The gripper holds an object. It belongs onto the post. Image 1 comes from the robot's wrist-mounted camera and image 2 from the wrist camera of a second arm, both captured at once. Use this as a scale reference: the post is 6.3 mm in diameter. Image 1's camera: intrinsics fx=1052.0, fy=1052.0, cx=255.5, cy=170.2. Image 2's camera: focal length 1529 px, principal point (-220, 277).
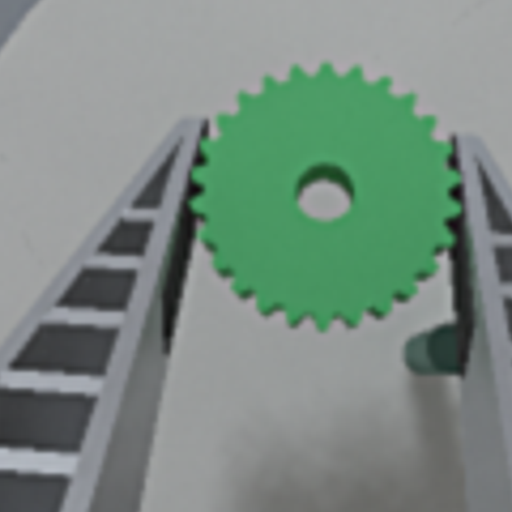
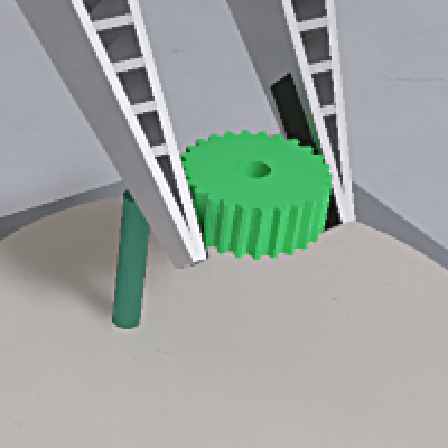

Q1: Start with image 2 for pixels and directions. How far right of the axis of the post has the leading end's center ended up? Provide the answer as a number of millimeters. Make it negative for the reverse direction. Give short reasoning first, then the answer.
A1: Leading end at (247, 216), post at (138, 195)
Gap along the axis ≈ 0.2 mm
Pushed straight on, it lands at (247, 217)
Its miss has a component of 110.5 px right
Scale that way ≈ 4.89 px/mm
Offset = 110.5 / 4.89 = 22.6 mm
=> 22.6
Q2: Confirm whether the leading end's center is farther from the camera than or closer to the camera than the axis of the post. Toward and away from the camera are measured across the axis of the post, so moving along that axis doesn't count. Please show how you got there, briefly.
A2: Leading end at (247, 216), post at (138, 195)
Gap along the axis ≈ 0.2 mm
Pushed straight on, it lands at (247, 217)
Its miss has a component of 10.5 px closer to the camera
Scale that way ≈ 2.63 px/mm
Offset = 10.5 / 2.63 = 4.0 mm
=> Closer
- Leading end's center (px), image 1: (323, 207)
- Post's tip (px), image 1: (452, 348)
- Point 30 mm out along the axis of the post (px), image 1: (494, 339)
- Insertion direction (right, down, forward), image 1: [0.05, 0.19, 0.98]
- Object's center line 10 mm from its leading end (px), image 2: (253, 176)
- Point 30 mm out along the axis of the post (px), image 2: (150, 71)
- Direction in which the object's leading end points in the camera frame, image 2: [0.06, 0.80, 0.60]
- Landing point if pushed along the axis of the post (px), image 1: (323, 207)
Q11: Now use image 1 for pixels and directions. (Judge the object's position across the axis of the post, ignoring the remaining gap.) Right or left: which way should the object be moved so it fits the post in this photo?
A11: right
